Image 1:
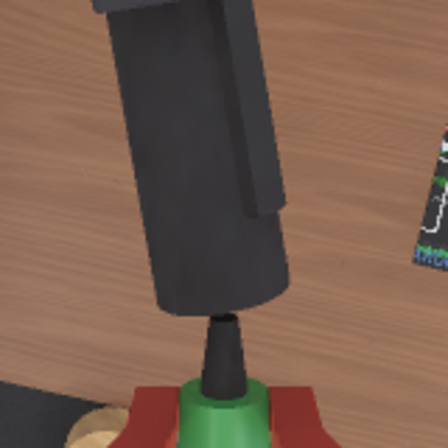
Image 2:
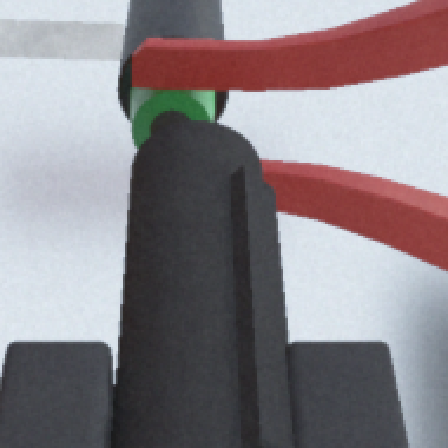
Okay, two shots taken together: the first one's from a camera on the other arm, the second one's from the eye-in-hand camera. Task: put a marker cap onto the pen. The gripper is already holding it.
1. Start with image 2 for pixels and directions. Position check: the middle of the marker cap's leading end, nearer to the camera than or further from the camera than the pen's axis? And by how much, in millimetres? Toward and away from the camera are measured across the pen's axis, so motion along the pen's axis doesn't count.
Nearer, 0.1 mm
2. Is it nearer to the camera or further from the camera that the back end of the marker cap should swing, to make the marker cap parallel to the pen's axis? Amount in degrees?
Nearer, 10°
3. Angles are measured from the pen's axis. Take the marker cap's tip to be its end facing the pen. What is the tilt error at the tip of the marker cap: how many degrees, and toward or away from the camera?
10° toward the camera
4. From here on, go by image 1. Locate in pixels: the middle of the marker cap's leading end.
(224, 293)
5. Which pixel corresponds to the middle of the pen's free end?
(223, 317)
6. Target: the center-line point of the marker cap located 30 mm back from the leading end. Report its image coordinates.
(186, 73)
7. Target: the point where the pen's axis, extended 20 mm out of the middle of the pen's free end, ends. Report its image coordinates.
(223, 173)
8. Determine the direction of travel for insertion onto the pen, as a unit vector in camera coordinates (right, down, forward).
[0.00, 1.00, 0.08]
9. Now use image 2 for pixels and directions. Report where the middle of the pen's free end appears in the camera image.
(171, 161)
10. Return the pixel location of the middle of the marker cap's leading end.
(196, 175)
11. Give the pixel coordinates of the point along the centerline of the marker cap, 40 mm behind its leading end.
(197, 389)
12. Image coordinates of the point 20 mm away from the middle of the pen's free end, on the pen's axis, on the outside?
(169, 230)
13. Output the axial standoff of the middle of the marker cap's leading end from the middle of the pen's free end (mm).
4.4 mm
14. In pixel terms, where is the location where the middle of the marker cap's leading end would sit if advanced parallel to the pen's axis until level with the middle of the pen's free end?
(196, 161)
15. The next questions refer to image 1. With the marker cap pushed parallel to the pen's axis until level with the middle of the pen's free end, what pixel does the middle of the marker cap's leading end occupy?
(224, 325)
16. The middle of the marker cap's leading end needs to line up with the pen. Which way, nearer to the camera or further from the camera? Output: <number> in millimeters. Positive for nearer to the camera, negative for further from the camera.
-3.5
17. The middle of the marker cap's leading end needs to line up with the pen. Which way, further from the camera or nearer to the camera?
Further
